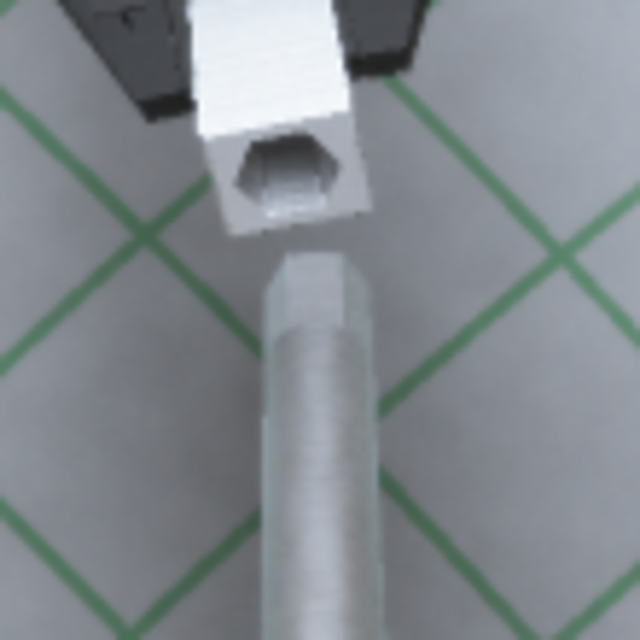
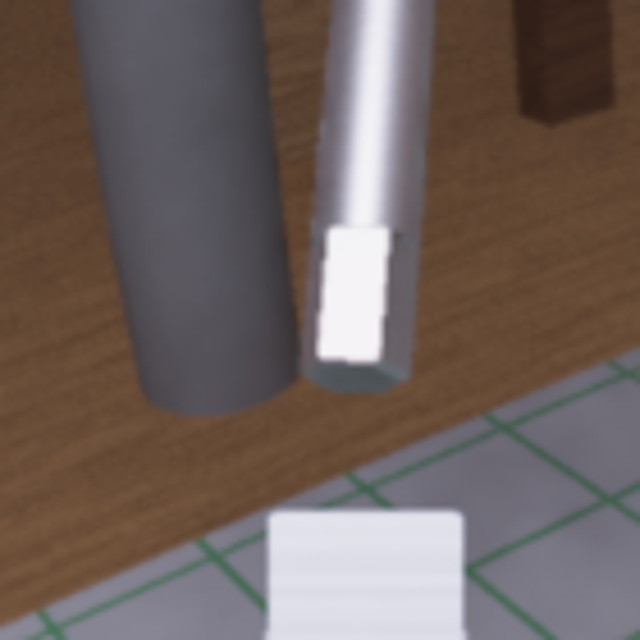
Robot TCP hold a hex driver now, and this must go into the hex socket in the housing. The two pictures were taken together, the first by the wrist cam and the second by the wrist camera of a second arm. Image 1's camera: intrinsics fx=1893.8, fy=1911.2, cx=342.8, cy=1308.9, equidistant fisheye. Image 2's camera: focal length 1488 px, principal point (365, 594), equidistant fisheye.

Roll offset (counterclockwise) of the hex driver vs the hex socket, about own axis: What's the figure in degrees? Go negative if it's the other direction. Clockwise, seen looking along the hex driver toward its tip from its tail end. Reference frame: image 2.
-7
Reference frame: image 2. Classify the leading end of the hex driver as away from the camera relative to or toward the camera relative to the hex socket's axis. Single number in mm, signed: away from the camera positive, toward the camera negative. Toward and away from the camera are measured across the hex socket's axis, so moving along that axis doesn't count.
3
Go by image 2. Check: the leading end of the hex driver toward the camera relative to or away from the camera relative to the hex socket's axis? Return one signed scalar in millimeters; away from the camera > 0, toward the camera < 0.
3
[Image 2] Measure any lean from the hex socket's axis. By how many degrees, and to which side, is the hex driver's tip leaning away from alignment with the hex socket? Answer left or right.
4 degrees, left
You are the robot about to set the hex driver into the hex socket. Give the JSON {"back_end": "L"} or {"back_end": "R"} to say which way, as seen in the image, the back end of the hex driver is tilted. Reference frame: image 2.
{"back_end": "R"}
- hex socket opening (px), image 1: (287, 174)
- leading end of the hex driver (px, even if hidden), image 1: (317, 285)
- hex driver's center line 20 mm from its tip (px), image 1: (320, 453)
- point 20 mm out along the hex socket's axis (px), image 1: (307, 318)
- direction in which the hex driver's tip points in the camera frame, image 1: [-0.02, -0.92, 0.39]
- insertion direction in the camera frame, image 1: [-0.09, -0.91, 0.40]
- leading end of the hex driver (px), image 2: (354, 380)
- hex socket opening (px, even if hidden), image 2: (365, 528)
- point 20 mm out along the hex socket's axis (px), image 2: (365, 245)
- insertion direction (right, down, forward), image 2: [0.00, 0.99, -0.17]
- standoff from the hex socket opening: 11 mm
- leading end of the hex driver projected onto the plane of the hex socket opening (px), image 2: (353, 539)
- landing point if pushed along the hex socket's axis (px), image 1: (305, 206)
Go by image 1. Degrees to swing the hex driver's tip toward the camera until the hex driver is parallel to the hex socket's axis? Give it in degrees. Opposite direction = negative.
0
